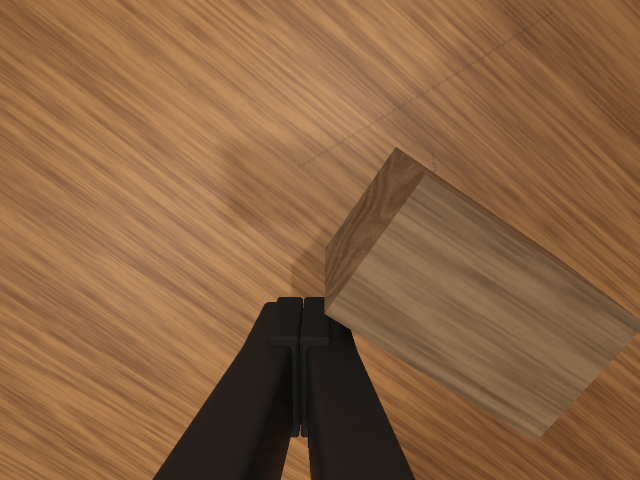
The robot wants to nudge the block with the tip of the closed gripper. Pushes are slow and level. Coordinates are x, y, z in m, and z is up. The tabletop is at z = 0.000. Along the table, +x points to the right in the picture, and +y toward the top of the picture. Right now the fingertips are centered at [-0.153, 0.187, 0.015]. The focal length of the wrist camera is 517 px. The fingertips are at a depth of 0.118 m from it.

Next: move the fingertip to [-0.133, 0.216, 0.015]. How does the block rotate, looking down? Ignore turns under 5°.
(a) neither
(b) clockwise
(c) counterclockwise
b

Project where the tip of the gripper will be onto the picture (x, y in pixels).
[398, 217]

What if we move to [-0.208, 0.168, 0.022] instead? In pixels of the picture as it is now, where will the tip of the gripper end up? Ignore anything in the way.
[59, 431]
